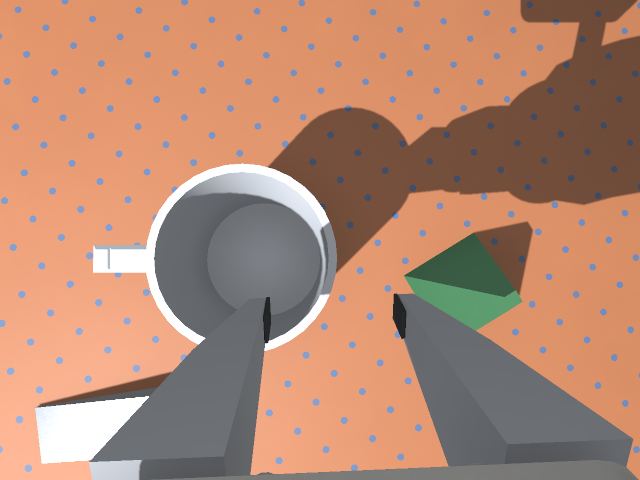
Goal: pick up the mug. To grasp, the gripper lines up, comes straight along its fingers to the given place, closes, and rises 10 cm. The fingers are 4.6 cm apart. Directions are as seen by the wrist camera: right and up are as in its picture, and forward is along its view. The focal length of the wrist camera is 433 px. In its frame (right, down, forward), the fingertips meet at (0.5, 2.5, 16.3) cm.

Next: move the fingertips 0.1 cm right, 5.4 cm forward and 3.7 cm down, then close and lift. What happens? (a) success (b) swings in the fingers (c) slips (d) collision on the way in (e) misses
e

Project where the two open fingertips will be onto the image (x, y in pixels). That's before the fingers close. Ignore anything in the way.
(285, 367) and (377, 363)

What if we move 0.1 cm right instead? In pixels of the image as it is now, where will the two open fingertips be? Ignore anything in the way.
(274, 309) and (396, 305)

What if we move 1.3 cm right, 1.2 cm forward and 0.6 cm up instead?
(306, 290) and (420, 287)
